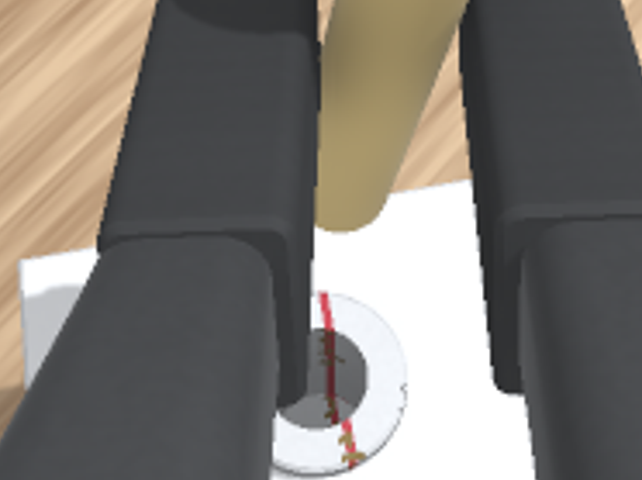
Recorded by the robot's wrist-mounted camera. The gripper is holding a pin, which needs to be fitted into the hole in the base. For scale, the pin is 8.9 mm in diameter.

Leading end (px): [338, 184]
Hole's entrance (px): [317, 378]
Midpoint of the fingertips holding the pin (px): [388, 7]
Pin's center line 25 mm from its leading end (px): [386, 41]
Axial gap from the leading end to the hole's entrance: 21 mm
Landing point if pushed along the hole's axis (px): [338, 274]
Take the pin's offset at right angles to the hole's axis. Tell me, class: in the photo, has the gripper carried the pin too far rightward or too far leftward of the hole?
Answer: It has carried it too far rightward.
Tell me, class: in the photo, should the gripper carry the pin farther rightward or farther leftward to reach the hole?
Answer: It should carry it farther leftward.
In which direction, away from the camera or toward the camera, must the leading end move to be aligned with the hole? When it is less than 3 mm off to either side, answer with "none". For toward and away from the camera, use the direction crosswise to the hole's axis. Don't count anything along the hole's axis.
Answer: Toward
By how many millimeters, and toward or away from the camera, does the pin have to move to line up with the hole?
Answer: 10 mm toward the camera.
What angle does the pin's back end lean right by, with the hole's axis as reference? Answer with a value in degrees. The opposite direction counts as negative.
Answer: 8
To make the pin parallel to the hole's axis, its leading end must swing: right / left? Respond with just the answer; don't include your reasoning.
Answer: Right
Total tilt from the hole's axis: 8°
